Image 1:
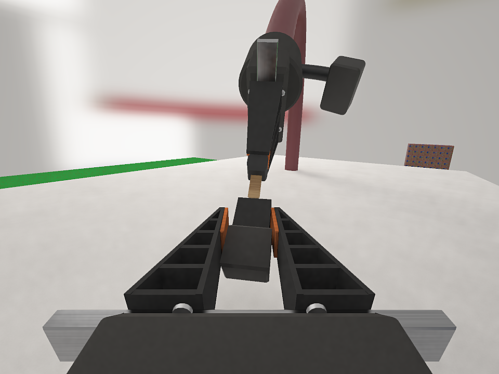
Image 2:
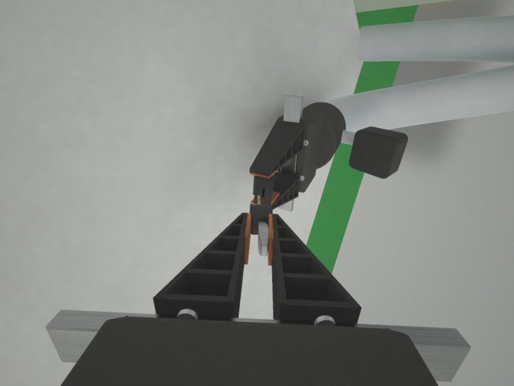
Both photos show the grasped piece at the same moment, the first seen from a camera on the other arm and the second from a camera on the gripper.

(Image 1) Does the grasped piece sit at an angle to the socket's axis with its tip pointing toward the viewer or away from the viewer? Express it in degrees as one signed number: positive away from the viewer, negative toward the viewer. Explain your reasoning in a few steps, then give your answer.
Tip at (253, 198)
30 mm back along its center line: (258, 161)
If it were straight, that would be at (258, 163)
The difference has a component of 2.5 px toward the viewer
At about 1.12 px/mm, that's 2.5 / 1.12 = 2.2 mm
Its back end leans asin(2.2 / 30) = 4° that way, so its tip points away from the viewer
So: 4

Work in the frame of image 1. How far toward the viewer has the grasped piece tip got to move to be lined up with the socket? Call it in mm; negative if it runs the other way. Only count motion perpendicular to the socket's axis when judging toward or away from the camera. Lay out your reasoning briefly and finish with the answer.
Image 1: tip at (253, 198), socket at (255, 204)
Image 2: tip at (258, 199), socket at (263, 192)
Let g be the gap along the axis, d the offset away from image 1's camera, and s the offset to the right in image 1
s ≈ -1.5 mm
In image 1 it looks 3.7 mm out along the axis: 0.79 g - 0.61 d = 3.7
In image 2 it looks -3.1 mm across the axis (right is positive): -1.0 d - 0.08 s = -3.1
Solving: g = 7.2 mm, d = 3.2 mm
So: 3.2

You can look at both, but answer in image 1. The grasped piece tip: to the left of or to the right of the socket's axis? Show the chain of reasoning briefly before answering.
Tip at (253, 198), socket at (255, 204)
Gap along the axis ≈ 7.2 mm
Pushed straight in, it lands at (252, 207)
Its miss has a component of 2.7 px to the left
Scale that way ≈ 1.79 px/mm
Offset = 2.7 / 1.79 = 1.5 mm
So: left

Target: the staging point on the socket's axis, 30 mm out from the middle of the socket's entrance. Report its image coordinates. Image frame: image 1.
(260, 167)

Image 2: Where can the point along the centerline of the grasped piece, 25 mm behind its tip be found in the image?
(260, 219)

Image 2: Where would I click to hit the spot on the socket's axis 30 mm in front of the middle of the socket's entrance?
(263, 214)

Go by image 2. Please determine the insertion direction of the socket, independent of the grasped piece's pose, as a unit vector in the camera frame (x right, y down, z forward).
[0.03, -0.39, 0.92]

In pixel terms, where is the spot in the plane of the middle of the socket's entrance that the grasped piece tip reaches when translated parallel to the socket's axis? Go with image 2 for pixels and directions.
(258, 195)

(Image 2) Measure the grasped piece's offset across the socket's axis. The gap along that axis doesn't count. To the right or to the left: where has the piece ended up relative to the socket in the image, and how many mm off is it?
To the left, 3.0 mm

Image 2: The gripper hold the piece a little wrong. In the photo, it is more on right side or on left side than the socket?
Left side
